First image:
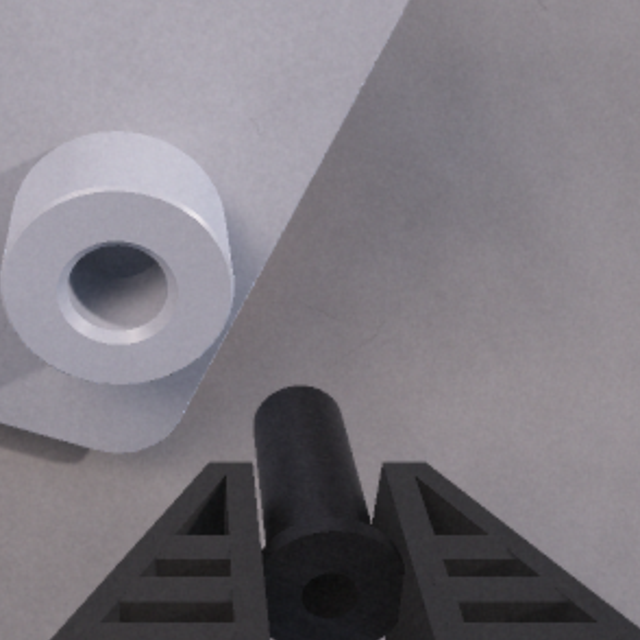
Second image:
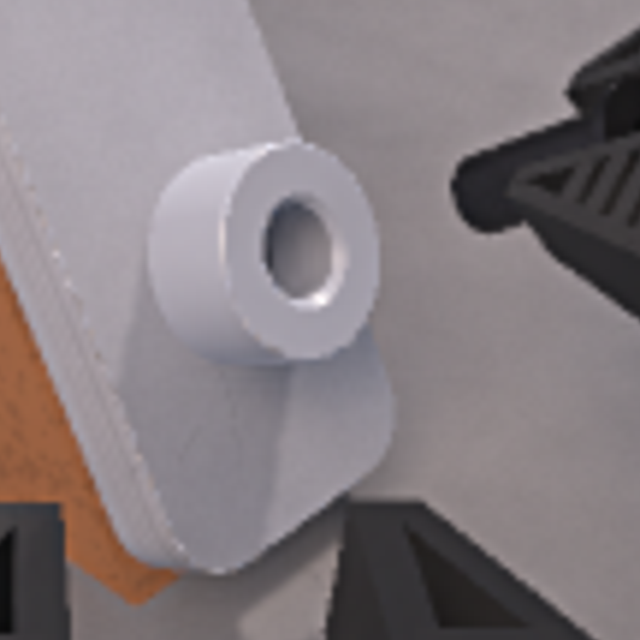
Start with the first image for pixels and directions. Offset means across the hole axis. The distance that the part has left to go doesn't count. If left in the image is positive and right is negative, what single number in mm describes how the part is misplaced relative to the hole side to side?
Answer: -18.6 mm
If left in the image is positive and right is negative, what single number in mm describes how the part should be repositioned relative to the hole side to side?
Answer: +18.6 mm
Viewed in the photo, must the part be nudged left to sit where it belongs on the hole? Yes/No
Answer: Yes
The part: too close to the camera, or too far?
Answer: Too far
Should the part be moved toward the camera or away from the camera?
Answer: toward the camera
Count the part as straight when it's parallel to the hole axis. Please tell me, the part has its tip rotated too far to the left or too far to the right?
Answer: Too far to the right.
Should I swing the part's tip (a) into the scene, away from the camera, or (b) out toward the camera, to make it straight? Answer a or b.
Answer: b
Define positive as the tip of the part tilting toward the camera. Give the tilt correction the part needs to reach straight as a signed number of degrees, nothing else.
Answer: 11
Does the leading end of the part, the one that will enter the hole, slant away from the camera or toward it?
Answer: away
